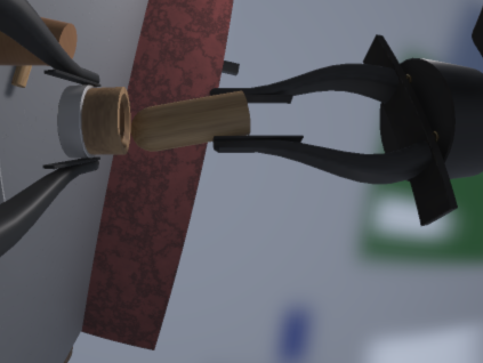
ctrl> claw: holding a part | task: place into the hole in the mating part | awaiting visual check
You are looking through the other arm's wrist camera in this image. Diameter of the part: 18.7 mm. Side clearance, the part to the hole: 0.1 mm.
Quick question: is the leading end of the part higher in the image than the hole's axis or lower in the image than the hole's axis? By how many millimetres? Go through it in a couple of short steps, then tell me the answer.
Tip at [131, 132], hole at [124, 120]
Gap along the axis ≈ 2.7 mm
Pushed straight in, it lands at [125, 132]
Its miss has a component of 12.2 px down in the image
Scale that way ≈ 2.38 px/mm
Offset = 12.2 / 2.38 = 5.1 mm
Final answer: 5.1 mm lower

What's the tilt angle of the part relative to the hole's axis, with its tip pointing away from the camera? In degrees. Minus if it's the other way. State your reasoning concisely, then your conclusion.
If it were straight, the part would be seen about 80° from end-on
It's seen about 80° from end-on
Its rear end leans 80 - 80 = 0°
Final answer: 0

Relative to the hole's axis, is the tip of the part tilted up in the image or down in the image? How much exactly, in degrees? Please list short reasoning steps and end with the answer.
Tip at [131, 132]
30 mm back along its center line: [202, 120]
If it were straight, that would be at [203, 132]
The difference has a component of 12.0 px up in the image
At about 2.42 px/mm, that's 12.0 / 2.42 = 5.0 mm
Its rear end leans asin(5.0 / 30) = 10° that way, so its tip points down in the image
Final answer: 10° down

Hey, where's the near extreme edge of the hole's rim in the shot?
[120, 120]

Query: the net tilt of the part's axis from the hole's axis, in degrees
9
